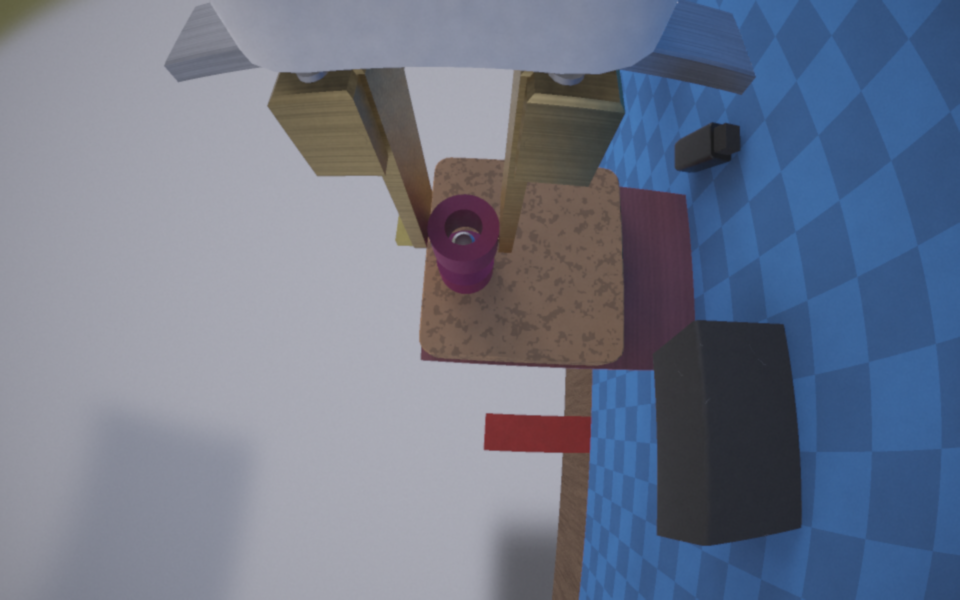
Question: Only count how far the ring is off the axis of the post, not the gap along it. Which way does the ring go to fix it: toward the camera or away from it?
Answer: Away from the camera, 0.8 mm.

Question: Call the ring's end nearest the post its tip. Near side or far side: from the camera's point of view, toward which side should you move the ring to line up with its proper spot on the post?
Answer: Far side

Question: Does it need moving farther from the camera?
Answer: Yes.
